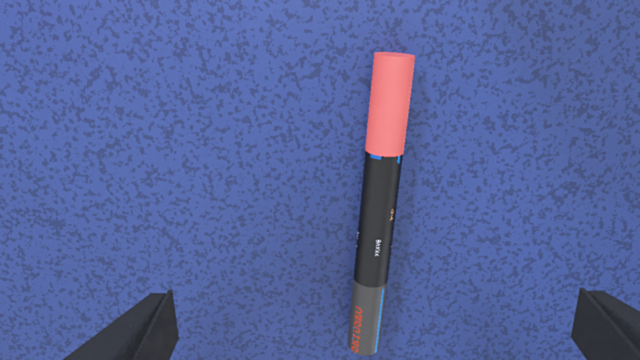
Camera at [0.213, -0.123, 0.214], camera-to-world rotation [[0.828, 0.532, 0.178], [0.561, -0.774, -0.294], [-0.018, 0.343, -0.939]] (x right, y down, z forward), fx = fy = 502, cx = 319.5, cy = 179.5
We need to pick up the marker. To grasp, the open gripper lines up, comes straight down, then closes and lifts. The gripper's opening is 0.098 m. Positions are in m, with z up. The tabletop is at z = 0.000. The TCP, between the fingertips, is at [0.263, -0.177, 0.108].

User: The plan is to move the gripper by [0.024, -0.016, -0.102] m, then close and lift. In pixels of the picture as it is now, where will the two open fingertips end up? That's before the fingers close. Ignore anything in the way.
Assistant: [269, 232] and [485, 230]

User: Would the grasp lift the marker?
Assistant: Yes.
